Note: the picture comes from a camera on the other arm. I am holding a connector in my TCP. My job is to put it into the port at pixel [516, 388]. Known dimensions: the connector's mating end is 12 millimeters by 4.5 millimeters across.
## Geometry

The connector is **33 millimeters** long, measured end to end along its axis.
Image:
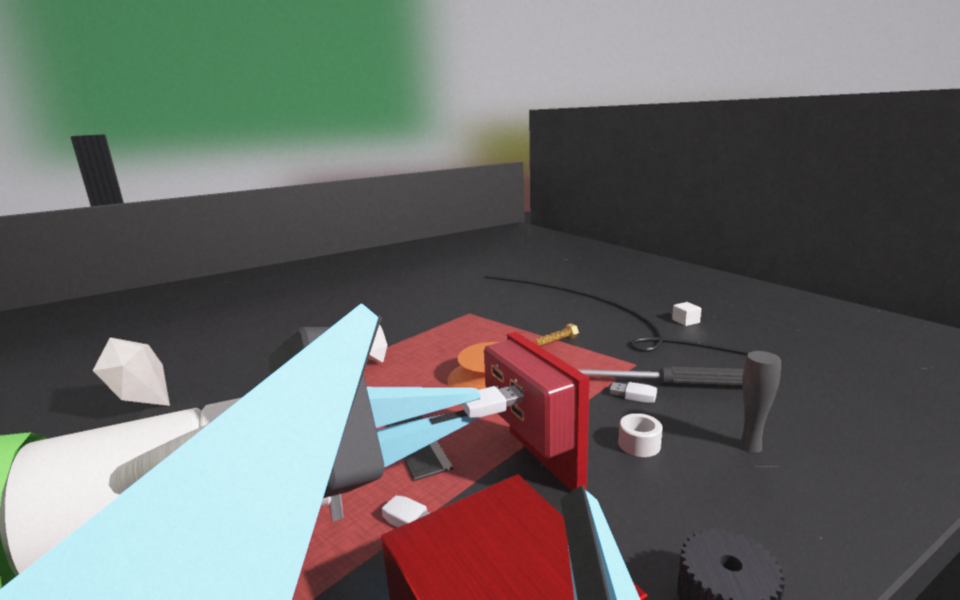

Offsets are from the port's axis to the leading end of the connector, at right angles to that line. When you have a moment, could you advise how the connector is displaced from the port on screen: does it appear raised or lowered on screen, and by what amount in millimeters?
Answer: Lowered, 3.1 mm

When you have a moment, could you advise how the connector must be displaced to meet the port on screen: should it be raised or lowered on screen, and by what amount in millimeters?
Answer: Raised, 3.1 mm

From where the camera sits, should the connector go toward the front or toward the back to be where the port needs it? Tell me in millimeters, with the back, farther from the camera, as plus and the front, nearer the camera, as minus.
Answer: +4.5 mm

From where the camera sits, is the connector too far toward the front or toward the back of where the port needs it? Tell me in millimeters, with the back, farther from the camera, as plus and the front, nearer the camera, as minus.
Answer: -4.5 mm

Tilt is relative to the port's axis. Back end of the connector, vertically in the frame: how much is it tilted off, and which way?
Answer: 3°, up
